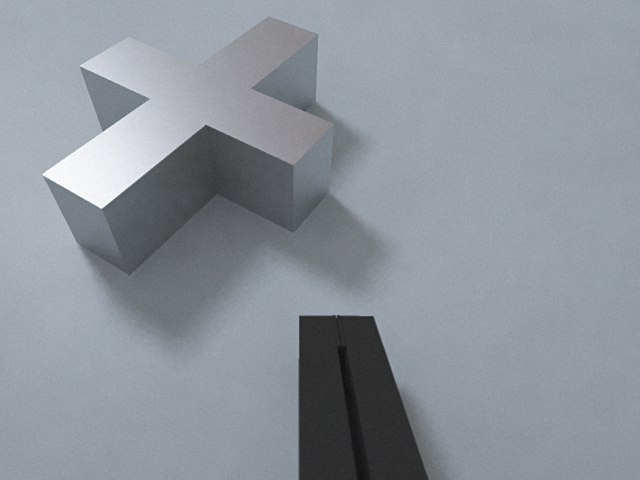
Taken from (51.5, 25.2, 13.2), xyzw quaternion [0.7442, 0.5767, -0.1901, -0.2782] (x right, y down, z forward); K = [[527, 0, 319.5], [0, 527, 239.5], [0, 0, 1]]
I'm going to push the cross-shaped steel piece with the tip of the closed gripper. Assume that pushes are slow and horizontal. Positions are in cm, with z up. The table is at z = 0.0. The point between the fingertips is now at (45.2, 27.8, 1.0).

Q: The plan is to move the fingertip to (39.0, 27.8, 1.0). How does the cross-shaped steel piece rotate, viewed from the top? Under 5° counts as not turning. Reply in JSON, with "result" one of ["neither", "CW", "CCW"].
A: {"result": "CCW"}

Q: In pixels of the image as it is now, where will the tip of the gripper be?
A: (282, 176)

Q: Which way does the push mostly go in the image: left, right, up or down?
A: up

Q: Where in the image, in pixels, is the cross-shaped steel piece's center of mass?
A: (207, 130)

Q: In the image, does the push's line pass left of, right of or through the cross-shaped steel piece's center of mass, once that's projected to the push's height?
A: Right of it

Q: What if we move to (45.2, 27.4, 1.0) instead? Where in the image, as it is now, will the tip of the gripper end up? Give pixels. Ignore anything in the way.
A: (320, 341)

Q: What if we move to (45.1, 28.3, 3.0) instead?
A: (359, 285)
